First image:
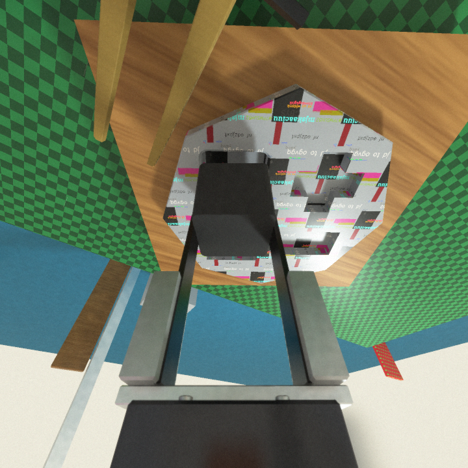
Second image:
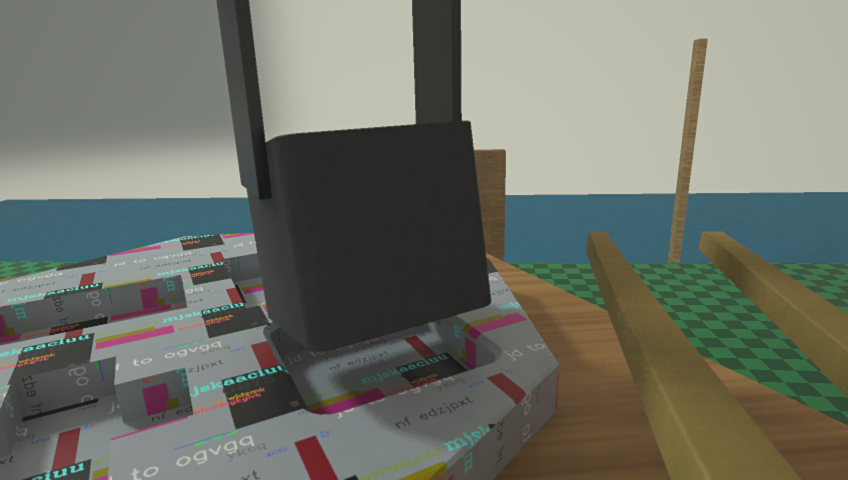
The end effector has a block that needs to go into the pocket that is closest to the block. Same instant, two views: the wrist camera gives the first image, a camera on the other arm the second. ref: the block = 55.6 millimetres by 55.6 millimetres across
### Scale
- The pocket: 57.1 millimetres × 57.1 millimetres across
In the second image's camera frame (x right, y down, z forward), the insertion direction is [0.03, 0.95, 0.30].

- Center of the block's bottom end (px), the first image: [233, 189]
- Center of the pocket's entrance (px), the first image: [233, 183]
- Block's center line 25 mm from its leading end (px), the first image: [233, 210]
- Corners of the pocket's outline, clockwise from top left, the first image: [200, 151], [268, 153], [261, 208], [204, 207]
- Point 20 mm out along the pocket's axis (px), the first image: [233, 195]
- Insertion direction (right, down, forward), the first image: [0.00, -0.68, 0.73]
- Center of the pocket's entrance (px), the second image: [376, 339]
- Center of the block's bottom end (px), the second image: [373, 310]
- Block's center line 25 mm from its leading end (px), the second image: [362, 231]
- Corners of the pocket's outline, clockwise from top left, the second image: [265, 325], [415, 290], [503, 354], [314, 415]
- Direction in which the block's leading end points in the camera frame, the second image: [0.13, 0.98, 0.12]
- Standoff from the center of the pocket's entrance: 9.8 mm
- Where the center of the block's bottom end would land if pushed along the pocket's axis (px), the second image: [375, 338]
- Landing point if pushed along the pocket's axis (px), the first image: [233, 183]

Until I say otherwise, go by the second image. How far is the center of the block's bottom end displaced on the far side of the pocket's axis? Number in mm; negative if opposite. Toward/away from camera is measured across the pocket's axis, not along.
0.5

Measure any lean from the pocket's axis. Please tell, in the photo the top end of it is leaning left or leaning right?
left

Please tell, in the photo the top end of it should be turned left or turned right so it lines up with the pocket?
right

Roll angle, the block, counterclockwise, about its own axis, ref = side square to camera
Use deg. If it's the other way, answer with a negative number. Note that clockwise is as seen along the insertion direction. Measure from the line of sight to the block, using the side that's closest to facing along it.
21

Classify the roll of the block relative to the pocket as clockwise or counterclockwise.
Counterclockwise

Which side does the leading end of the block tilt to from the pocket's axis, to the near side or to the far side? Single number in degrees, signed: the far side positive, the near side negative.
-11

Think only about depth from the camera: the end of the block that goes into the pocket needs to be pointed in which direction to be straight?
Away from the camera

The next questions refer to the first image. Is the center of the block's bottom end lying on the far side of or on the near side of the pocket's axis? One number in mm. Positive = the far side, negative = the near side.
0.6
